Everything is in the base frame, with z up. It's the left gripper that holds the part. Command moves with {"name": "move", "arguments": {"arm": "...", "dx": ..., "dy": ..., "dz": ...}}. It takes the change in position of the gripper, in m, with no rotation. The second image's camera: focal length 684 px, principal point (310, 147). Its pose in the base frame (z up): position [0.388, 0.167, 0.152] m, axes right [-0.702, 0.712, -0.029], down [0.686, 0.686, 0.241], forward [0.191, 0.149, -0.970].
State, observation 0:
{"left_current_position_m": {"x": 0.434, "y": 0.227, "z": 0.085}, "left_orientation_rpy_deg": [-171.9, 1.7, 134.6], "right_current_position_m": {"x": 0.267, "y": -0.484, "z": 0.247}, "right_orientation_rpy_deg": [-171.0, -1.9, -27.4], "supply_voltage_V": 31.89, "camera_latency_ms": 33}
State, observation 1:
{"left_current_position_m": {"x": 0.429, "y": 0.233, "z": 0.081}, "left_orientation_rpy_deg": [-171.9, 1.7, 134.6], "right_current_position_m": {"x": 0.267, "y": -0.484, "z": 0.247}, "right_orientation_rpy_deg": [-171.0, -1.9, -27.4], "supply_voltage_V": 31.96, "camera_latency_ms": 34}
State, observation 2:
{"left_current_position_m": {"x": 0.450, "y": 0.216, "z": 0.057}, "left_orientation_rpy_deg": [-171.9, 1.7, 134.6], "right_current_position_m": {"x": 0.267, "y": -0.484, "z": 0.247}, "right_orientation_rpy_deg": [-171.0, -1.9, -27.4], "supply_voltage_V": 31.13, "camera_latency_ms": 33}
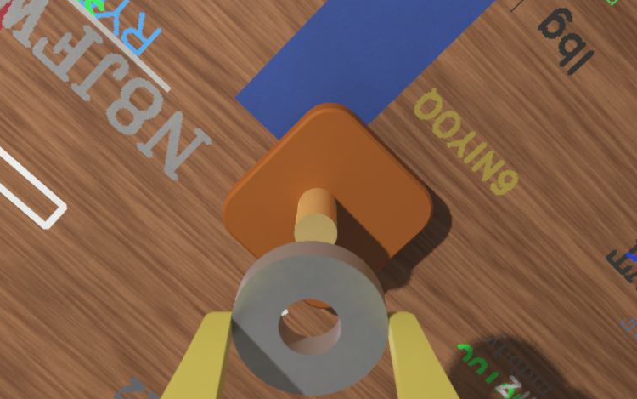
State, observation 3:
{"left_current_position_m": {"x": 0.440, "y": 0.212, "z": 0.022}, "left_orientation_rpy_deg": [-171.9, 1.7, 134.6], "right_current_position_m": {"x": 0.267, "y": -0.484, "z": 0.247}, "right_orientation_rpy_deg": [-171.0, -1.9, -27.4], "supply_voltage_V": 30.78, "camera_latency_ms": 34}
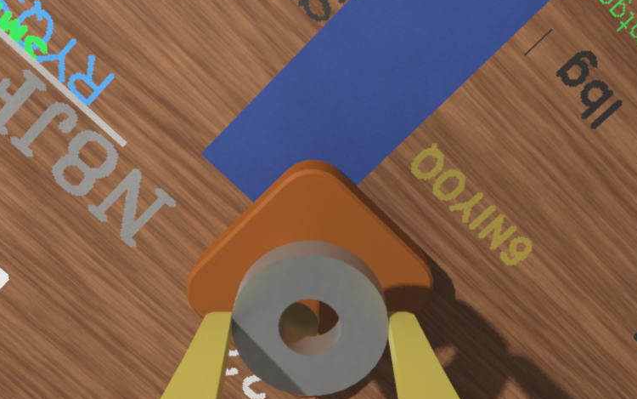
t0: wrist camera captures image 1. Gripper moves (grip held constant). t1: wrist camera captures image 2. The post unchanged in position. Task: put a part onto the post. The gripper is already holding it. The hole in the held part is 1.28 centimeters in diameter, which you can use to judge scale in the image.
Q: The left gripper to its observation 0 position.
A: {"name": "move", "arguments": {"arm": "left", "dx": -0.006, "dy": 0.015, "dz": 0.063}}
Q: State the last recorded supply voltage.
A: 30.78 V
